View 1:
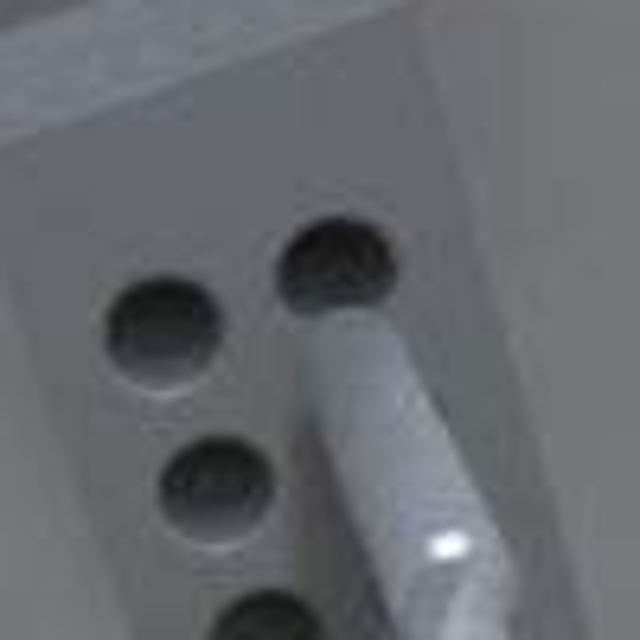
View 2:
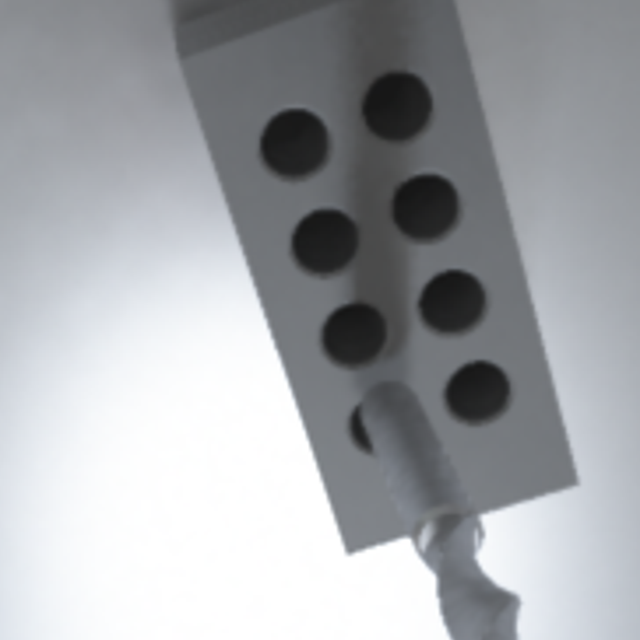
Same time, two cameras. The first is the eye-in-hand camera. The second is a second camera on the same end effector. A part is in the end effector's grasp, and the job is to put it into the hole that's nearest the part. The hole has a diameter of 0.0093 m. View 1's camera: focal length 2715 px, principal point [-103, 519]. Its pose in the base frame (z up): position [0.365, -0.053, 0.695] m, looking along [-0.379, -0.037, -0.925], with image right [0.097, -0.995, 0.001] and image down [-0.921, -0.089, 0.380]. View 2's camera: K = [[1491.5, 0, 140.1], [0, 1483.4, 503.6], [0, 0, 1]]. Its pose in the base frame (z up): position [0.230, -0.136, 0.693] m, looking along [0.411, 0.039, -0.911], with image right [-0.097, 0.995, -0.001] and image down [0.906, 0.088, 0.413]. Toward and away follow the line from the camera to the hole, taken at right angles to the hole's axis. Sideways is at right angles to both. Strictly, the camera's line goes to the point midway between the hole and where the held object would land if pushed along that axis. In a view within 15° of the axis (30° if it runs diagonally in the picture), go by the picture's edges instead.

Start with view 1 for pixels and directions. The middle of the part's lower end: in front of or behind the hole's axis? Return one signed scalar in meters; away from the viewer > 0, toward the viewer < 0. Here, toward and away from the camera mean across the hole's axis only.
+0.0042
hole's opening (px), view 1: [338, 278]
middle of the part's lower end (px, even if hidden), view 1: [347, 354]
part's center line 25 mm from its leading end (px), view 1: [401, 477]
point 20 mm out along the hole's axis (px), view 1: [379, 361]
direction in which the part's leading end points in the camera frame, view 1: [0.00, -0.40, 0.92]
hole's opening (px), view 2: [382, 423]
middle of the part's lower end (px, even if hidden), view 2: [388, 406]
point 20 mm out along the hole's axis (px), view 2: [404, 477]
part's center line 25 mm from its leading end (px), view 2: [418, 472]
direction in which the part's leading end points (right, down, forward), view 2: [0.00, -0.40, 0.92]
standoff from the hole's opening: 0.0051 m
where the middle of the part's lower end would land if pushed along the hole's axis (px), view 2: [383, 394]
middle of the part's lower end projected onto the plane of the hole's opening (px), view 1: [337, 333]

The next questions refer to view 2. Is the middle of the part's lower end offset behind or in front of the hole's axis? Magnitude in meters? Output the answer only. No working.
0.0043 m in front
